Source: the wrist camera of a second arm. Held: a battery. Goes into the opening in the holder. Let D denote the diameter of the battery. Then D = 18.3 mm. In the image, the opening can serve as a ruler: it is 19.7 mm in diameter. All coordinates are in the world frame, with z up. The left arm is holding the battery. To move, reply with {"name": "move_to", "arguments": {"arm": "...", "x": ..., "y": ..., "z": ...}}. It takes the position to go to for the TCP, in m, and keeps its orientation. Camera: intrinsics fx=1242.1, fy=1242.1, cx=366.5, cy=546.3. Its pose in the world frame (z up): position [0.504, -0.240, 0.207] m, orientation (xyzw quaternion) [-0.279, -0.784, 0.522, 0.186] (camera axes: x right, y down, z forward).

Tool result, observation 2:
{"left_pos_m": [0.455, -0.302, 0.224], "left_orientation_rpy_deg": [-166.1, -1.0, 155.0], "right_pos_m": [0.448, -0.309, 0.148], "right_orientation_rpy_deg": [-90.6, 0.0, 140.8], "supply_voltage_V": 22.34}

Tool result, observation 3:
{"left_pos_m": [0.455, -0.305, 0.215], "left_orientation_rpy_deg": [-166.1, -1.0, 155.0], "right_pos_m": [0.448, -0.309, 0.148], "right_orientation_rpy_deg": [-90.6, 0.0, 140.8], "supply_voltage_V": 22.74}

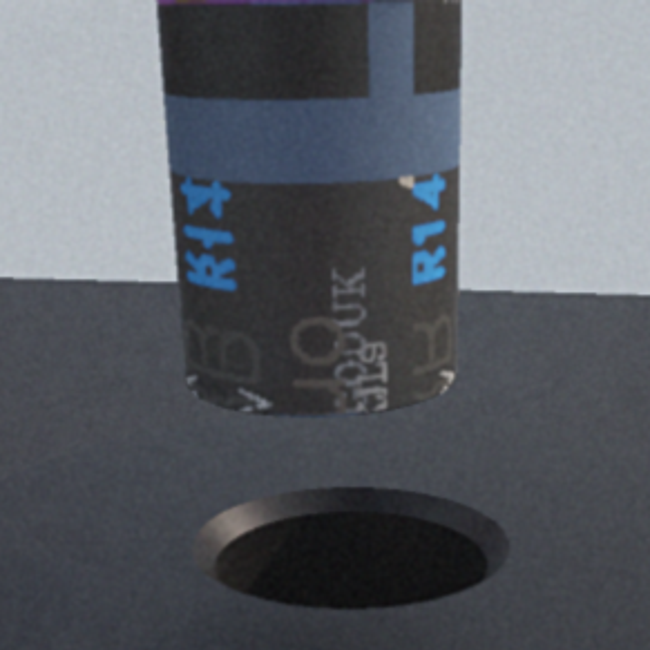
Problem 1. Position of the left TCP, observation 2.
[0.455, -0.302, 0.224]
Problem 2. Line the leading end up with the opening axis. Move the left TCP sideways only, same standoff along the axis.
{"name": "move_to", "arguments": {"arm": "left", "x": 0.453, "y": -0.304, "z": 0.215}}
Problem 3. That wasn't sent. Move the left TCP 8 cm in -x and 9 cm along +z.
{"name": "move_to", "arguments": {"arm": "left", "x": 0.375, "y": -0.305, "z": 0.305}}
